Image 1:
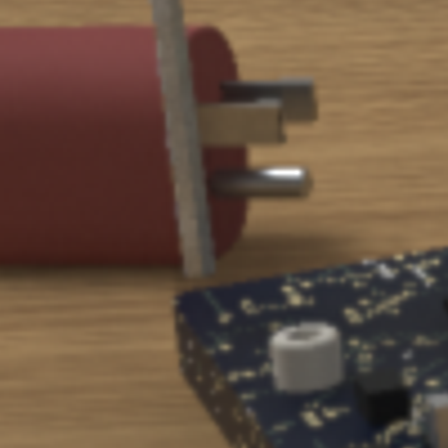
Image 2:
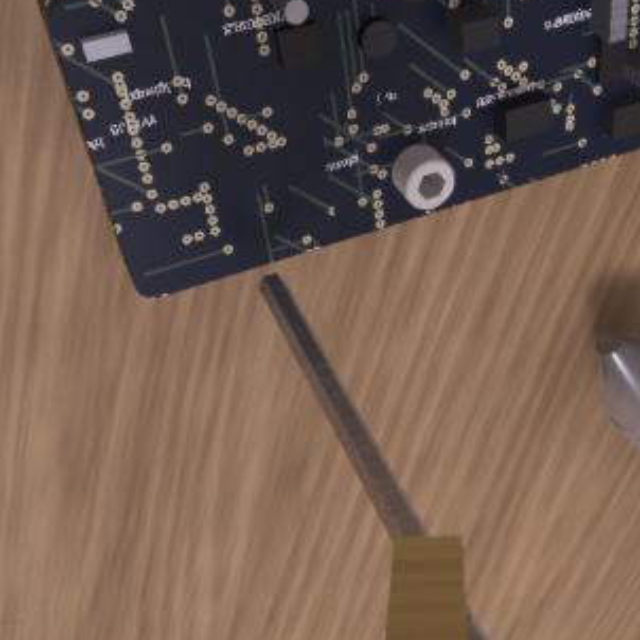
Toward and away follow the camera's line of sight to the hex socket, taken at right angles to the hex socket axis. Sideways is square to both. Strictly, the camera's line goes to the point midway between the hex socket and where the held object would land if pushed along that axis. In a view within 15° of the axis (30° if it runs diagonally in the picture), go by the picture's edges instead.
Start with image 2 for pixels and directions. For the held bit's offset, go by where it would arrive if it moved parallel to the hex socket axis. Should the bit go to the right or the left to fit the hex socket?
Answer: It should go to the right.
